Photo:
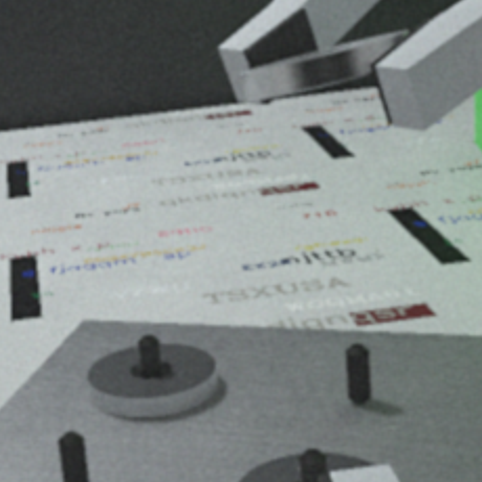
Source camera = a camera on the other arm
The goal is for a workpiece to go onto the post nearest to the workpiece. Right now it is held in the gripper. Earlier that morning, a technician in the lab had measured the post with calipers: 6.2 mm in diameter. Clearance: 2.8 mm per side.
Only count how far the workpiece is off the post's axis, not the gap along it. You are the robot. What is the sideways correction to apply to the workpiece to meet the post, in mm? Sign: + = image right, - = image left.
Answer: -8 mm

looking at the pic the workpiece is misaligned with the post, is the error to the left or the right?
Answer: to the right

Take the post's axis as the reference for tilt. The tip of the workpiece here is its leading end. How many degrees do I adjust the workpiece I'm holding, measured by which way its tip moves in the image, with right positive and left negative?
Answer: -10°

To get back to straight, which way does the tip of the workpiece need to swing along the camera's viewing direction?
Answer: Away from the camera

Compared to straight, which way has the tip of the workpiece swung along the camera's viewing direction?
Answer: Toward the camera

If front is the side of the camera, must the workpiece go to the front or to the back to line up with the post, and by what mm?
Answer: To the front, 13 mm.

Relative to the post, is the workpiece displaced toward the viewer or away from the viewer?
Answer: Away from the viewer
